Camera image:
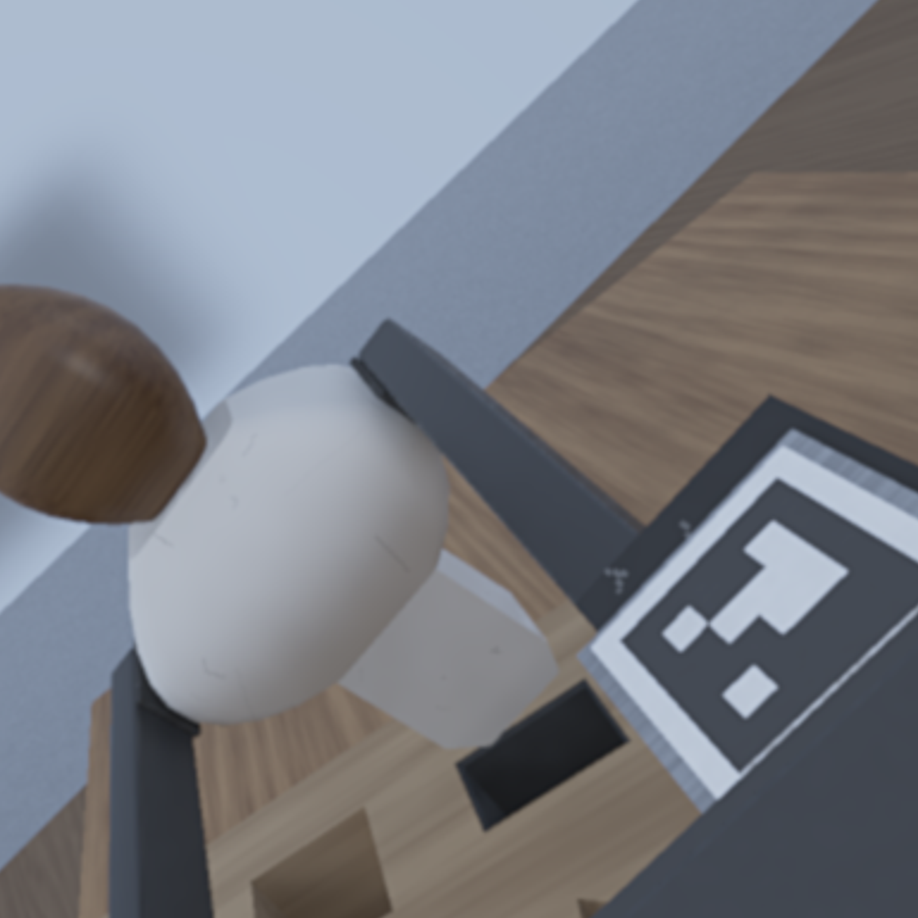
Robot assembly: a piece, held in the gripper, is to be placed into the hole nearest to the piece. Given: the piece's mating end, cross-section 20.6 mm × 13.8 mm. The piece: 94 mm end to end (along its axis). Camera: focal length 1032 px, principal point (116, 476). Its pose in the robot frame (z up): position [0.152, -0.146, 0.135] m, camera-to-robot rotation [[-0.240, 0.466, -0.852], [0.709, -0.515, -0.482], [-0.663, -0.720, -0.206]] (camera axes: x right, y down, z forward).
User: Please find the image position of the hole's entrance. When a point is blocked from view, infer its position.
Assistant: (536, 753)

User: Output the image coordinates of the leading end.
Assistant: (512, 690)

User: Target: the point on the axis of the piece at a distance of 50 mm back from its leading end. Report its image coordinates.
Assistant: (229, 511)

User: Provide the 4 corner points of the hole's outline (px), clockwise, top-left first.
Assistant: (459, 763), (582, 683), (624, 741), (487, 827)

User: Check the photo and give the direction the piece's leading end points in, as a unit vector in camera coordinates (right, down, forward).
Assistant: [0.83, 0.52, 0.20]

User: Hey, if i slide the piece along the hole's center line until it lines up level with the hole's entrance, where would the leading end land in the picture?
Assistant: (548, 732)

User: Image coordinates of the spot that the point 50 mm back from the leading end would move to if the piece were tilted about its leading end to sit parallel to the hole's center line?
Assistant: (292, 436)

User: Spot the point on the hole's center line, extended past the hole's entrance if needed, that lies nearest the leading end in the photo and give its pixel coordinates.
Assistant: (499, 710)

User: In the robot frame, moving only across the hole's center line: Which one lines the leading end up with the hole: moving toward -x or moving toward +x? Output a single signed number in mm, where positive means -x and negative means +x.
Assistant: -3

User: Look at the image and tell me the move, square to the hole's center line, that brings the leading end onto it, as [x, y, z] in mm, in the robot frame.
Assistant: [3.1, -2.3, 0.0]

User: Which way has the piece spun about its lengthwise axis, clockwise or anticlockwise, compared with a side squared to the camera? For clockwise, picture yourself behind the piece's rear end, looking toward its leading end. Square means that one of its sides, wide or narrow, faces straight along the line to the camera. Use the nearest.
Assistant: clockwise

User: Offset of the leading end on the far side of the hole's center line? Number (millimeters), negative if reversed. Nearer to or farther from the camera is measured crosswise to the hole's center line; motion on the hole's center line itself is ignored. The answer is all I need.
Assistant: +2

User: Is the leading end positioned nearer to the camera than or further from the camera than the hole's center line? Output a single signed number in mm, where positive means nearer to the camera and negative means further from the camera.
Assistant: -2

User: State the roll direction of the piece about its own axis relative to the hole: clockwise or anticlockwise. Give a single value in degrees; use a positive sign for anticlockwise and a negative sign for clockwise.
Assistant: +1

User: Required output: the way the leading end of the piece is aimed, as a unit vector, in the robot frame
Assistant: [-0.13, 0.23, -0.97]

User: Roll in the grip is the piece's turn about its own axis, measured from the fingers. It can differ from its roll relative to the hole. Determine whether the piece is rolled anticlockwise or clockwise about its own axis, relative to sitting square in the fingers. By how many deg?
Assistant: 0°

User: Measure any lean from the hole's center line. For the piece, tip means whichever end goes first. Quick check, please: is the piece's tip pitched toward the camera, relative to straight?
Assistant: No

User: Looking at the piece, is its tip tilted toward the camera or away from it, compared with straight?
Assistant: away
